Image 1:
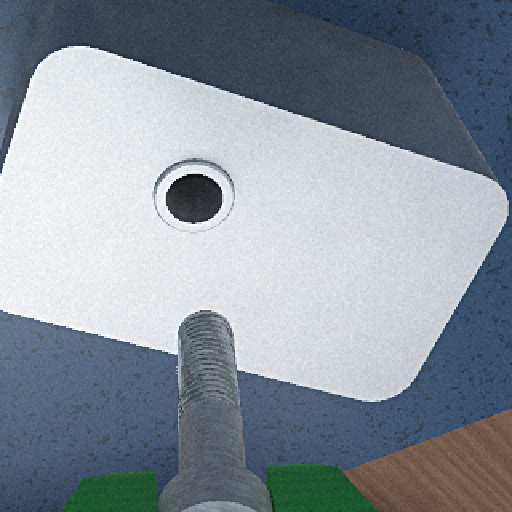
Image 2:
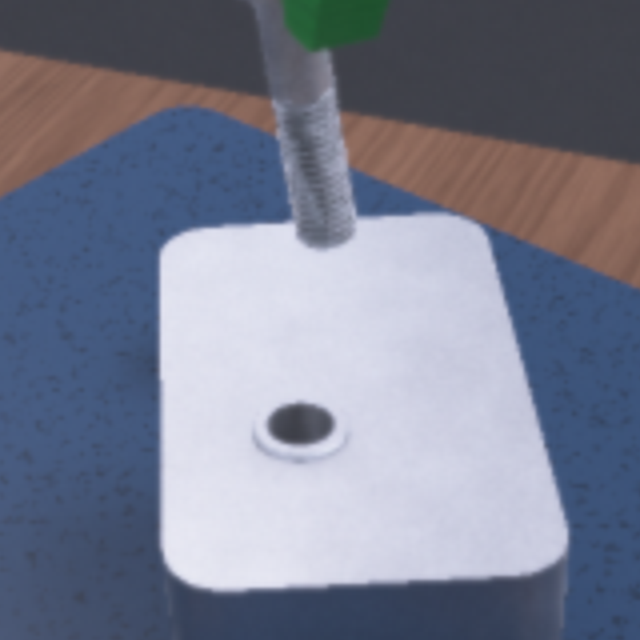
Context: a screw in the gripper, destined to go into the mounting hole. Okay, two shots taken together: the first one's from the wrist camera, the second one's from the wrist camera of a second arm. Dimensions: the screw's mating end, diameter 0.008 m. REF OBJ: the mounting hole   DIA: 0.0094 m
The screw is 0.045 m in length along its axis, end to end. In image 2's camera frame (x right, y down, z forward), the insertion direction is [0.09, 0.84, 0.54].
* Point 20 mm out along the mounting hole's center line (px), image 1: (200, 266)
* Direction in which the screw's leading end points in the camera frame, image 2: [0.21, 0.78, 0.59]
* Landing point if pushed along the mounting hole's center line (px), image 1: (195, 224)
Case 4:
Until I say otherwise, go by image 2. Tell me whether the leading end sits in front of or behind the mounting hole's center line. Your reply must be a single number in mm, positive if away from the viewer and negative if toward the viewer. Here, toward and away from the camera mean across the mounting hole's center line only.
2.0
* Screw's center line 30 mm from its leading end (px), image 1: (212, 463)
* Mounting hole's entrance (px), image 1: (194, 199)
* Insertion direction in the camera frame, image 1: [-0.11, -0.51, 0.86]
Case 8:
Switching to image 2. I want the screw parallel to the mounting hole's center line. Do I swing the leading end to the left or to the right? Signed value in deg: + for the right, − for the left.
-7
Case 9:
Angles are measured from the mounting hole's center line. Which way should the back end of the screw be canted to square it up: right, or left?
It should be canted right.
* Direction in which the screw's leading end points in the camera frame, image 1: [-0.08, -0.38, 0.92]
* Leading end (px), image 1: (205, 333)
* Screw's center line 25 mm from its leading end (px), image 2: (299, 70)
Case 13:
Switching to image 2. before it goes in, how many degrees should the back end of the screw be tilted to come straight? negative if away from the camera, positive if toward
-5°
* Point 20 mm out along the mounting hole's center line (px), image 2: (295, 304)
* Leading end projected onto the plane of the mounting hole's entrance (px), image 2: (332, 414)
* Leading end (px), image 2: (327, 232)
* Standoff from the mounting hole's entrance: 29.8 mm
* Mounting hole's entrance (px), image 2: (300, 424)
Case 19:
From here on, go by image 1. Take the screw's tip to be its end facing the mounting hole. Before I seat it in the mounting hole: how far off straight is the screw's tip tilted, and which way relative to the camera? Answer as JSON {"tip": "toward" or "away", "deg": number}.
{"tip": "away", "deg": 8}
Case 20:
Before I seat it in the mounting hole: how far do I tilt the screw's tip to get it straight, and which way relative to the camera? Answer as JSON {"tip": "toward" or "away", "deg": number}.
{"tip": "toward", "deg": 8}
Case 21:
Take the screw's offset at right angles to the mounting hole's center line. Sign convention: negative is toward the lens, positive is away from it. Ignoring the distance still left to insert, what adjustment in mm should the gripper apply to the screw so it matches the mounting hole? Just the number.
-4.8
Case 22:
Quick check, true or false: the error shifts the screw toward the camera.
False
